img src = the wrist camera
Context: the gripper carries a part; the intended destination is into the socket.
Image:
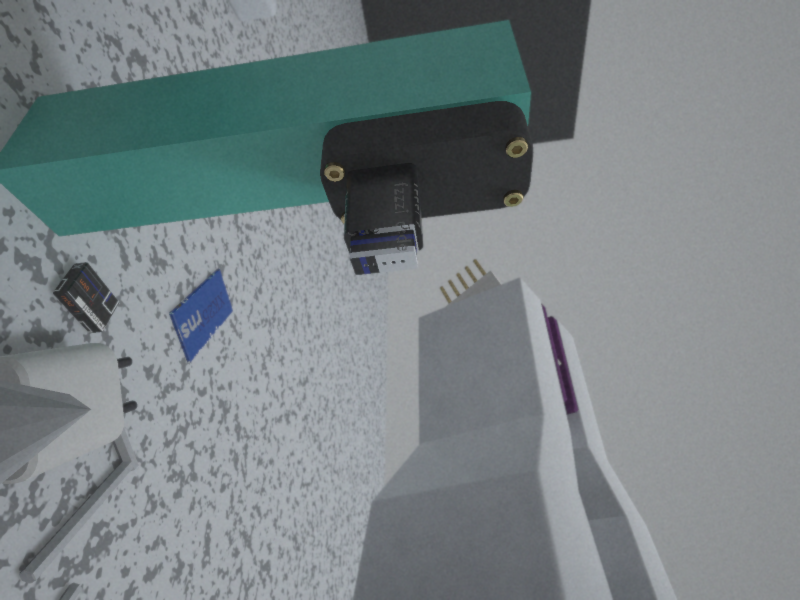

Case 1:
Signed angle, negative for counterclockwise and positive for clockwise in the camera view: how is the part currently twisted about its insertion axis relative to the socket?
-28°
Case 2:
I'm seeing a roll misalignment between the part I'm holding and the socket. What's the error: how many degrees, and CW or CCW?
28° CCW
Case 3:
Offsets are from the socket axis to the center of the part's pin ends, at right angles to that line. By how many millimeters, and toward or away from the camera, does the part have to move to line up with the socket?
11.9 mm away from the camera.
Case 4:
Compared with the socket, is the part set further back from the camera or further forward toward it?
Further forward
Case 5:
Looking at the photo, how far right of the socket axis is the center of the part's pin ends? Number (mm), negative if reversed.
18.5
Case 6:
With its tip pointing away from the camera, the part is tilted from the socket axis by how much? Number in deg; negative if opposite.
12
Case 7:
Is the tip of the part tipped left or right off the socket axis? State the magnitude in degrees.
Left, 18°
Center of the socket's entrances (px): [384, 263]
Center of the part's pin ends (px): [457, 274]
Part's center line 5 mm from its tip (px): [466, 287]
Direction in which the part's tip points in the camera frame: [-0.31, -0.64, 0.70]
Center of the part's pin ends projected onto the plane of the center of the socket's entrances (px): [452, 229]
